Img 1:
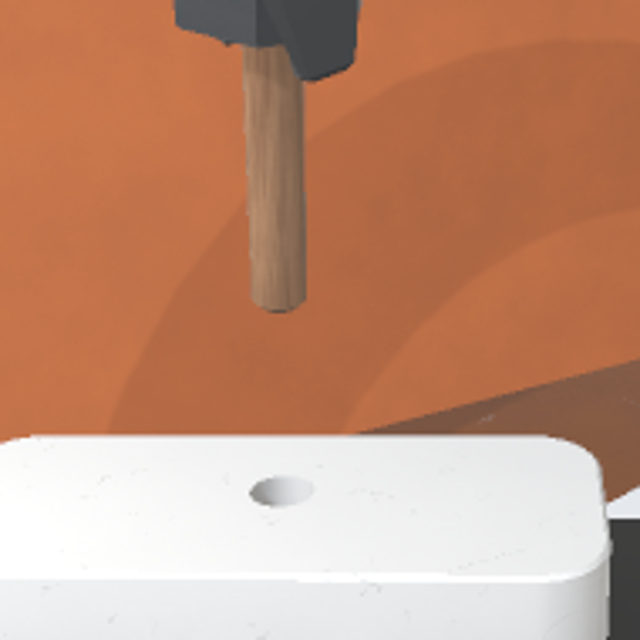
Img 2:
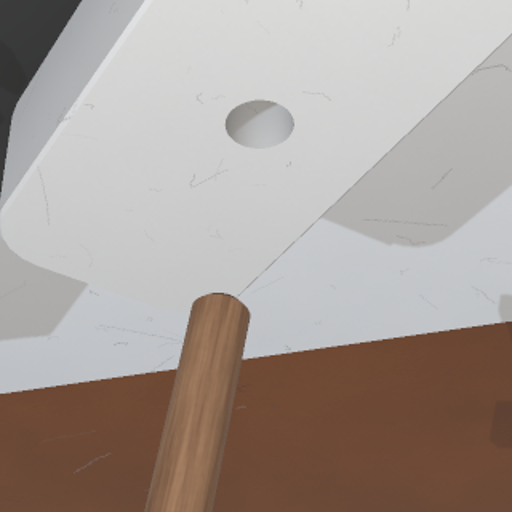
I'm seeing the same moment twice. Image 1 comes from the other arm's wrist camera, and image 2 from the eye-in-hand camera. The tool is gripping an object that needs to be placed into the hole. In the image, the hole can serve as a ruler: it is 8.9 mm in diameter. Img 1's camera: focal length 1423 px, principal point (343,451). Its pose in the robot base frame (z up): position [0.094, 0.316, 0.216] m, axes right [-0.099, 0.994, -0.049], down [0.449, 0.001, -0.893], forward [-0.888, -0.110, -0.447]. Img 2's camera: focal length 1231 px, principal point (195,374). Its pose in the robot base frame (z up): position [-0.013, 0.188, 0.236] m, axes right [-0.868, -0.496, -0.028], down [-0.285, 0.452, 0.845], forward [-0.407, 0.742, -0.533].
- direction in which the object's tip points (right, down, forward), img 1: [0.00, 0.82, 0.57]
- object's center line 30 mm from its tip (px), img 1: (273,69)
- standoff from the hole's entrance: 28.5 mm
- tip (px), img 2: (222,305)
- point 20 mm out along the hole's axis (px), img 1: (271,355)
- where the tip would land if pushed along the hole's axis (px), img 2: (226,124)
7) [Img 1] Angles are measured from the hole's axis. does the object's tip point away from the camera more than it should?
yes
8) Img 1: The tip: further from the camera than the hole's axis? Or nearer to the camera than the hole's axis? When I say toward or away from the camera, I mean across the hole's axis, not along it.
nearer
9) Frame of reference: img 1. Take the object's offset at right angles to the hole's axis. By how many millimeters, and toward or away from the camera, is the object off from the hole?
4.1 mm toward the camera.
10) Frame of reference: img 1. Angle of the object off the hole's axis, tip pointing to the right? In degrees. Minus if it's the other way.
-2.2
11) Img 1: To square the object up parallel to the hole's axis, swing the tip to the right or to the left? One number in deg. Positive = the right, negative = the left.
+2.2
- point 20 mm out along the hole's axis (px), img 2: (259,248)
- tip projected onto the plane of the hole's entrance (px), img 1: (294,504)
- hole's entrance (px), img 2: (259,124)
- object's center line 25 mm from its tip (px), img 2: (182,493)
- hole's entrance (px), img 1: (282,491)
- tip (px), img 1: (279,303)
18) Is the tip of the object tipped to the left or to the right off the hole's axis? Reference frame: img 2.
right
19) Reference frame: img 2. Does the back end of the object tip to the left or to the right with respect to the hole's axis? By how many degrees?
left, 8.9°
